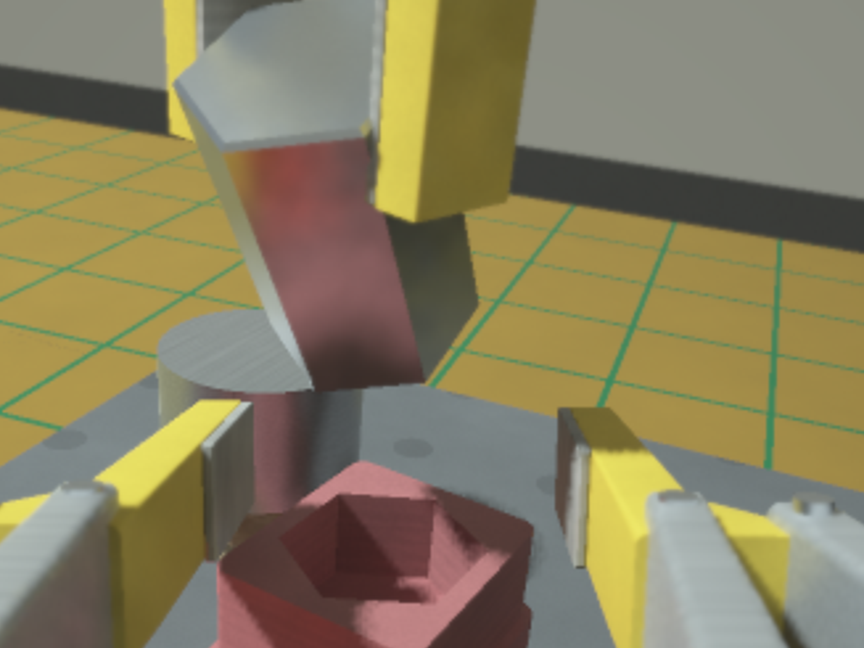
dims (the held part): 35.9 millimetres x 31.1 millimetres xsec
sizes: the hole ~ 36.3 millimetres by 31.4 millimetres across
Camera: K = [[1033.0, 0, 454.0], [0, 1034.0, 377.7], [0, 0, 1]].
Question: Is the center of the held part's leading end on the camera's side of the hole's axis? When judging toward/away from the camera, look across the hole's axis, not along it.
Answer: no

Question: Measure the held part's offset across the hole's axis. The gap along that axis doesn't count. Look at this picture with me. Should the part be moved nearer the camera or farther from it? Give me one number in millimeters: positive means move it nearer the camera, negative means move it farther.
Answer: +13.8 mm

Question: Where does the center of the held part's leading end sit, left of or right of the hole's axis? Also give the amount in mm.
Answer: left, 4.0 mm

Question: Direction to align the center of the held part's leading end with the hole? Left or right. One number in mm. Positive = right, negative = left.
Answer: 4.0

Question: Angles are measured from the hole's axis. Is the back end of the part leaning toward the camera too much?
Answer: Yes

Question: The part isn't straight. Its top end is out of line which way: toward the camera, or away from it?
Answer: toward

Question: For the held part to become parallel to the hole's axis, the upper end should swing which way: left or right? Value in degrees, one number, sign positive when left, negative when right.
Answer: -13

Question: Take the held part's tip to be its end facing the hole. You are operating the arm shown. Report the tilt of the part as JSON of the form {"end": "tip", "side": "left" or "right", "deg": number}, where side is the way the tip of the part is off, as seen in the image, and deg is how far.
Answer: {"end": "tip", "side": "right", "deg": 13}

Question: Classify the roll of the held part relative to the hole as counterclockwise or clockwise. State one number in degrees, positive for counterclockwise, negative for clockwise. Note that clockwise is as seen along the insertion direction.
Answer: -1

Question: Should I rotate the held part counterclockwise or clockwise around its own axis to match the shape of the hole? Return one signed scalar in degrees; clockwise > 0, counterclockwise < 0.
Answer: -1

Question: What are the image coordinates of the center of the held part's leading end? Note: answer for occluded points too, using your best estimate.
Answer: [375, 318]

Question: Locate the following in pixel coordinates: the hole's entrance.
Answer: [383, 544]

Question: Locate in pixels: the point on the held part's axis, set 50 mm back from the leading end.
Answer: [303, 70]

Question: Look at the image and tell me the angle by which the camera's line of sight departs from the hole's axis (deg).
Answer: 55°

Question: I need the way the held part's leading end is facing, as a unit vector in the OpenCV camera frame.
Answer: [0.13, 0.61, 0.78]

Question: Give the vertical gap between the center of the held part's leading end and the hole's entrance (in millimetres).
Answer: 36.4 mm

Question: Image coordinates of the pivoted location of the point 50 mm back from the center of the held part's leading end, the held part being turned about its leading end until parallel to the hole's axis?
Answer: [394, 8]

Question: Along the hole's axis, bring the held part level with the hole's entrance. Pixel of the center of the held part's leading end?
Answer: [364, 500]

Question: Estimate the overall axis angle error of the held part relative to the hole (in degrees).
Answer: 30°
